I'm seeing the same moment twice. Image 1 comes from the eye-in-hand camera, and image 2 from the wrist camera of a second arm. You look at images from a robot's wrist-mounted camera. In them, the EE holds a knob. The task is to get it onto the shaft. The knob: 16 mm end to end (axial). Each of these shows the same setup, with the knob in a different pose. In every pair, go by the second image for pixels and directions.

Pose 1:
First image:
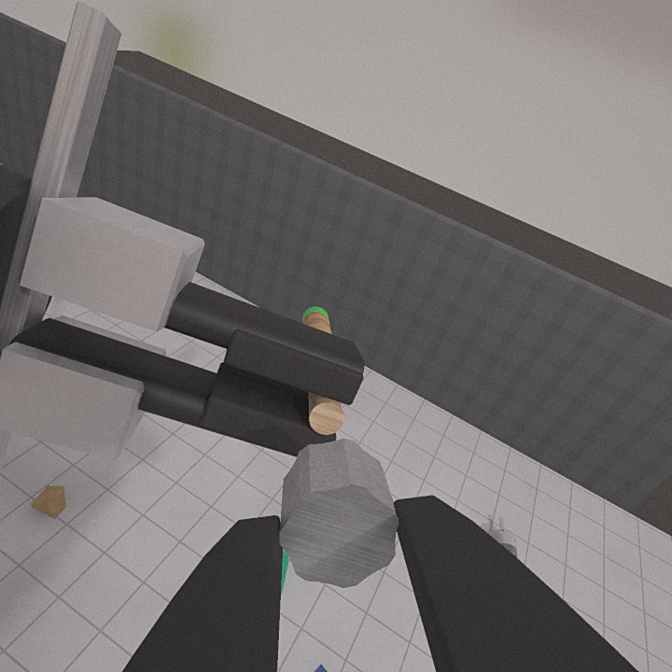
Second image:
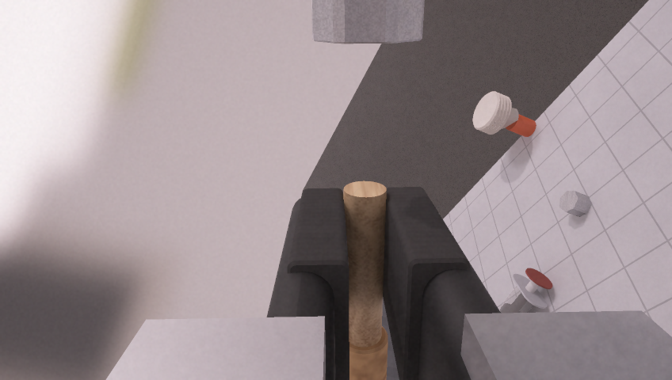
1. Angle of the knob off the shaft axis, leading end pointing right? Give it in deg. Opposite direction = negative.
0
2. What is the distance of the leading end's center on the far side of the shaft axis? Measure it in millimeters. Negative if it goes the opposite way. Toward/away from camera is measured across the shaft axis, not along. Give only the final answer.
0.0
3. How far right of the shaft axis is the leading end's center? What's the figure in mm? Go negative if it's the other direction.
0.0
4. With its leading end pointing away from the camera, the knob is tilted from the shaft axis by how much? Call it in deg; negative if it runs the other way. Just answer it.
0
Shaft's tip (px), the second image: [364, 188]
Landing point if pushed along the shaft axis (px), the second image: [364, 188]

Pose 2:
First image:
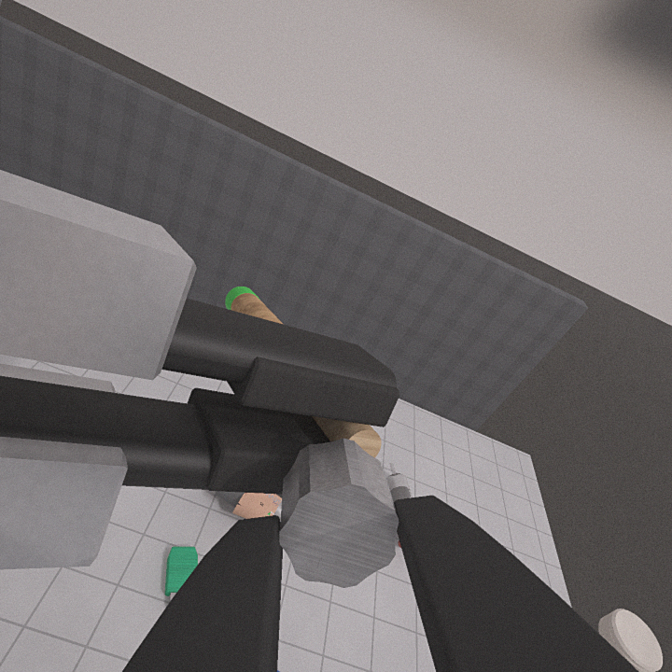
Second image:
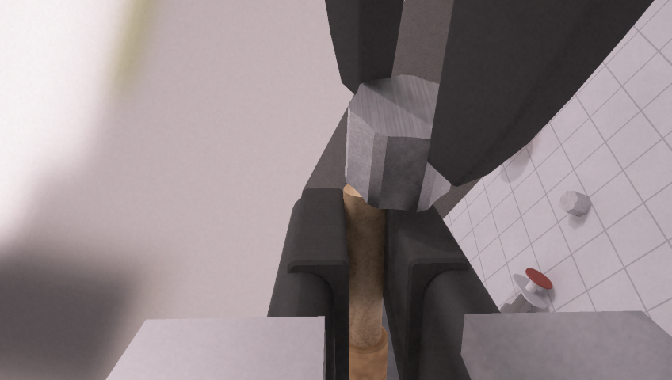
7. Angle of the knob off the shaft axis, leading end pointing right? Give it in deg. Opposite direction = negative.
-4
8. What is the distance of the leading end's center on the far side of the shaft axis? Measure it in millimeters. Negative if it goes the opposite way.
-6.4
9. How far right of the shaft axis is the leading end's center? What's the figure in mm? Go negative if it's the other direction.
6.3
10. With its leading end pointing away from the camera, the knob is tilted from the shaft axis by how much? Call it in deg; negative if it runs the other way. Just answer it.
20
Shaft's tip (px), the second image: [364, 188]
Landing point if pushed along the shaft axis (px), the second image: [396, 202]

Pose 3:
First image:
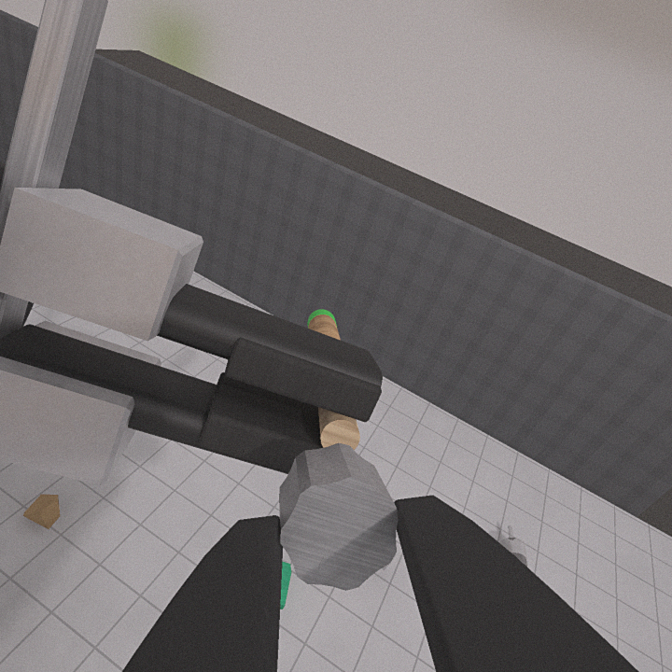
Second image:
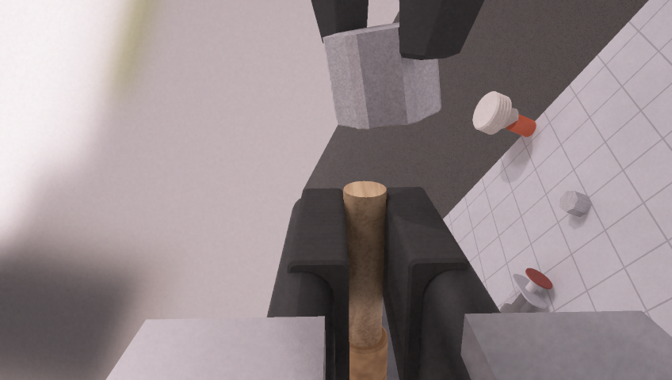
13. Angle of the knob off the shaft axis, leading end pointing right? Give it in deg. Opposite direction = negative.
8
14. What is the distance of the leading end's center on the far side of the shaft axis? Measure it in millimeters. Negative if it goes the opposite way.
-1.3
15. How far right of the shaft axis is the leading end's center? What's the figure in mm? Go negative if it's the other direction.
4.2
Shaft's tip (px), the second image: [364, 188]
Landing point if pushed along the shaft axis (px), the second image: [385, 191]

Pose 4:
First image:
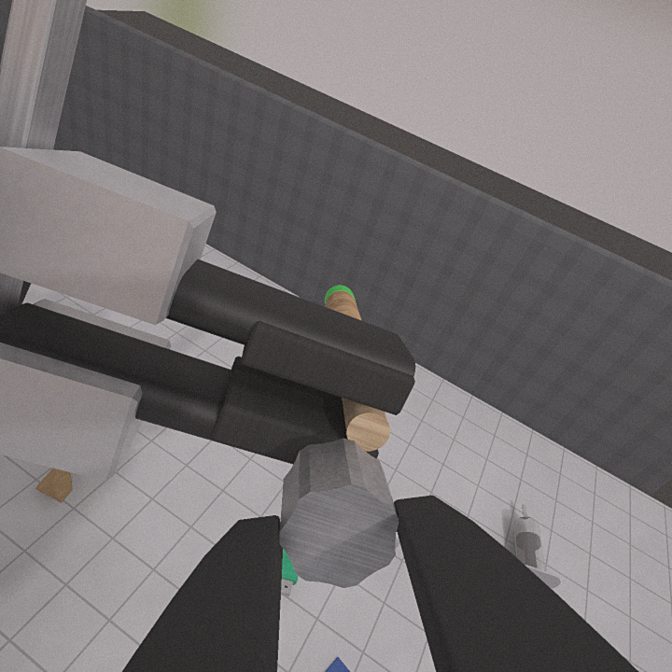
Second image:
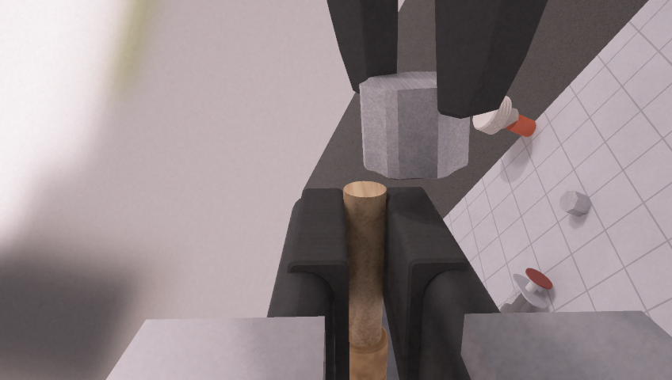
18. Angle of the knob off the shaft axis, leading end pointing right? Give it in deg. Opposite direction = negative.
3
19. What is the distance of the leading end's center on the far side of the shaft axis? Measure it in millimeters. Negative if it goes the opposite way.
-2.7
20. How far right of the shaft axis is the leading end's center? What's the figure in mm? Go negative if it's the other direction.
9.7
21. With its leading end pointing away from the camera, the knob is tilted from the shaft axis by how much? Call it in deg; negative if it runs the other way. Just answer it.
1
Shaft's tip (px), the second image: [364, 188]
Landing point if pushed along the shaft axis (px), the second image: [412, 195]

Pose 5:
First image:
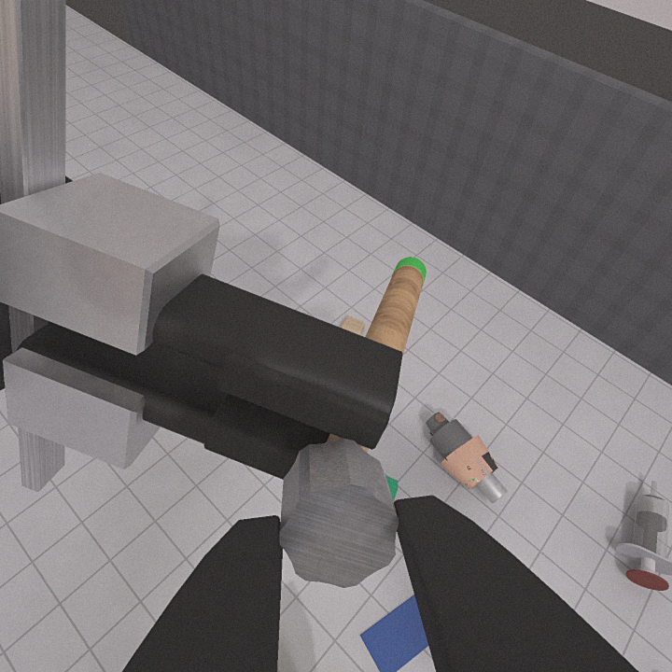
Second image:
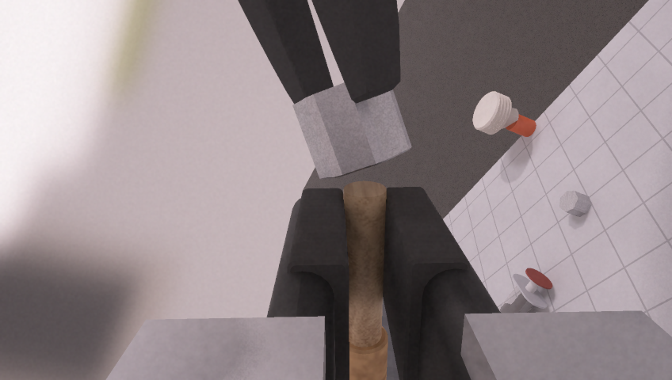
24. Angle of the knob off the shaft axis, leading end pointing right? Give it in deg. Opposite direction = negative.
20
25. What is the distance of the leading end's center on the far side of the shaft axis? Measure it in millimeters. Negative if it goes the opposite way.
0.0
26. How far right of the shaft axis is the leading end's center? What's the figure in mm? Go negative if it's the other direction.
0.1
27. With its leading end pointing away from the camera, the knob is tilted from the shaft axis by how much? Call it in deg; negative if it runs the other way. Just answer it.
-12
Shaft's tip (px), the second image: [364, 188]
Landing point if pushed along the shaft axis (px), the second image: [365, 188]
